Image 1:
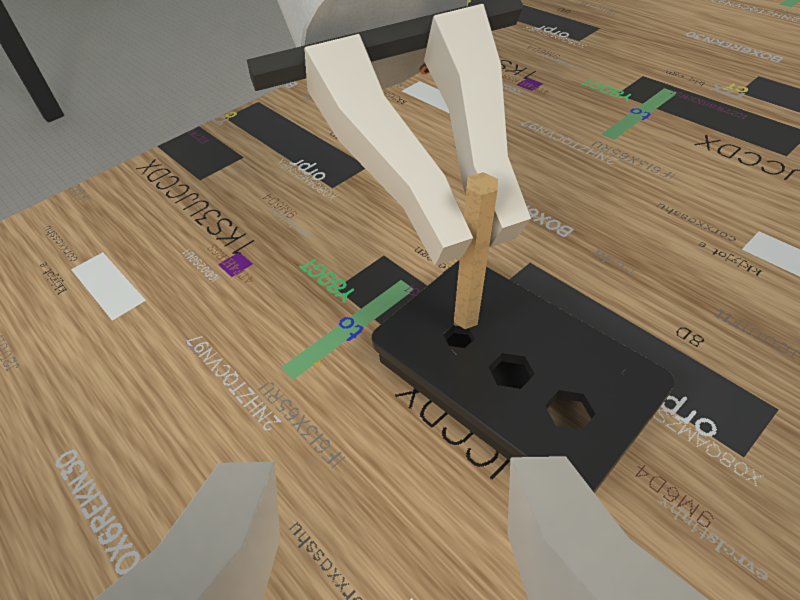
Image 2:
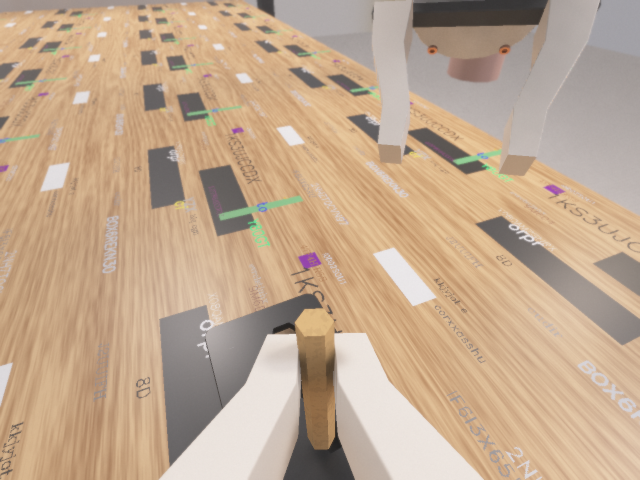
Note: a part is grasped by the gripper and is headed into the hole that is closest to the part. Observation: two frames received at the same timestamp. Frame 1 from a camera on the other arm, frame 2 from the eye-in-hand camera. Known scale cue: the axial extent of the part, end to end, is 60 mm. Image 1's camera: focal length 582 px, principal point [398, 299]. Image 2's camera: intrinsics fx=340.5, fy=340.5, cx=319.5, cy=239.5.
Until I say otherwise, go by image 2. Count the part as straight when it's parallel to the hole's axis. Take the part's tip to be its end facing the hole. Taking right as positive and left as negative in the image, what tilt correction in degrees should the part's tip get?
-2°
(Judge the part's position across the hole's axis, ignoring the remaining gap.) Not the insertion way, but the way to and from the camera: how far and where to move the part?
2 mm farther from the camera
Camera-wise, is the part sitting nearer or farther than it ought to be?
nearer
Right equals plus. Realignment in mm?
3 mm
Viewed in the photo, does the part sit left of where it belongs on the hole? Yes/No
Yes
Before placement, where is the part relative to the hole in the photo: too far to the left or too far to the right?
It's too far to the left.
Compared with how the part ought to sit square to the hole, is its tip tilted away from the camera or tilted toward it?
Toward it
